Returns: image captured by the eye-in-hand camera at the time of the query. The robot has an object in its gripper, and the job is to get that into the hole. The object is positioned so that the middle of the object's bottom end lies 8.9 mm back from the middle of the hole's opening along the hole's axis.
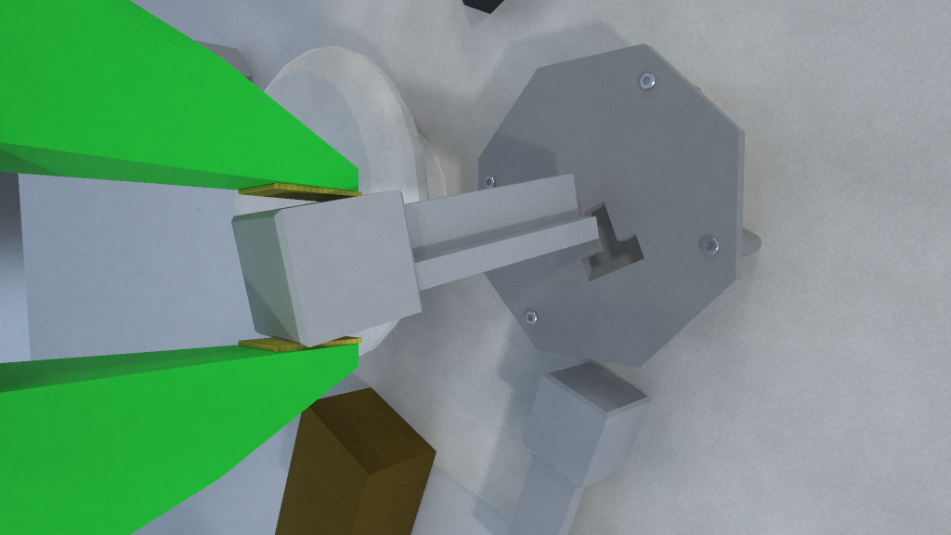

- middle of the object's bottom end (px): [569, 206]
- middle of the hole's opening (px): [604, 238]
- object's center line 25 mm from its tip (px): [496, 224]
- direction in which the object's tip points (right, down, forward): [0.76, -0.22, 0.61]
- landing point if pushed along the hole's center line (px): [589, 207]

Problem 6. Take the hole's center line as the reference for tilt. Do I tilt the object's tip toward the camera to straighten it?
No.

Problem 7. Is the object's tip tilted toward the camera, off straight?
Yes.

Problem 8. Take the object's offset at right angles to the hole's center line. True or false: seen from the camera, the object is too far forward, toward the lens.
False

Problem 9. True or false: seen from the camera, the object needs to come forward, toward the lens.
True

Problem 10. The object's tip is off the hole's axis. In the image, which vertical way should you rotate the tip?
Down

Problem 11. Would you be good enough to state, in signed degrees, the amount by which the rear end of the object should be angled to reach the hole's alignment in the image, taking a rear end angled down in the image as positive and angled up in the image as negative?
-10°

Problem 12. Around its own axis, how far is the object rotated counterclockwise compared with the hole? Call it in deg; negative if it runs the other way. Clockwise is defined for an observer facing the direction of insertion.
-20

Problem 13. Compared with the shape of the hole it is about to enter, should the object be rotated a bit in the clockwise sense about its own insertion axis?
No
